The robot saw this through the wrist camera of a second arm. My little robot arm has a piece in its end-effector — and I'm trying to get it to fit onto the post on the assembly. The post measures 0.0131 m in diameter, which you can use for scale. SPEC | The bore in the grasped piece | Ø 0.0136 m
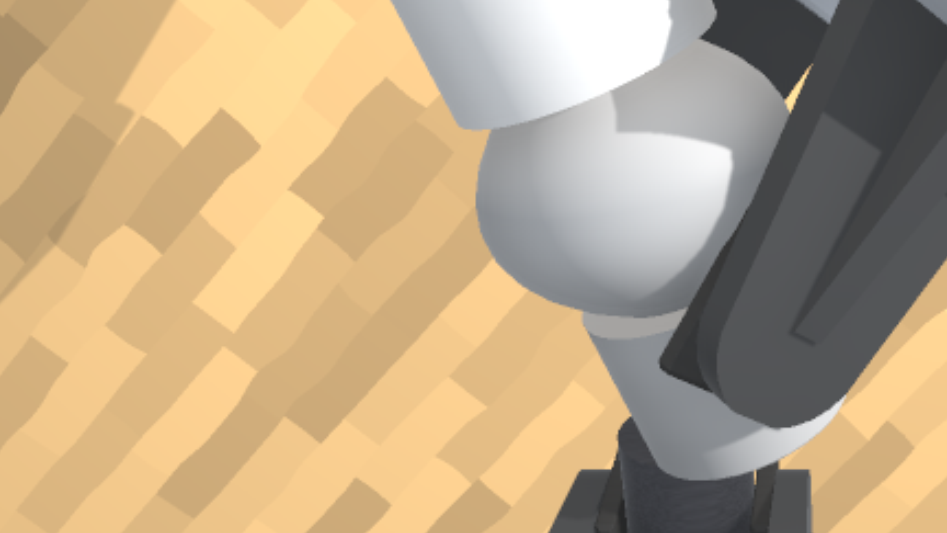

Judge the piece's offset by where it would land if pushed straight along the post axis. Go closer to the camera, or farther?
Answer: Farther.
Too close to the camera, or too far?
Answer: Too close.
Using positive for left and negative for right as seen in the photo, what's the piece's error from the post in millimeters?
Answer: -6.4 mm
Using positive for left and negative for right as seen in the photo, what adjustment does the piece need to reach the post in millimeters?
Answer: +6.4 mm
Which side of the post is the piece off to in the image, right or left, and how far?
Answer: Right, 6.4 mm
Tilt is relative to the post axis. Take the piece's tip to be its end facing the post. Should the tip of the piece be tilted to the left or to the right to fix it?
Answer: The tip should be tilted to the left.
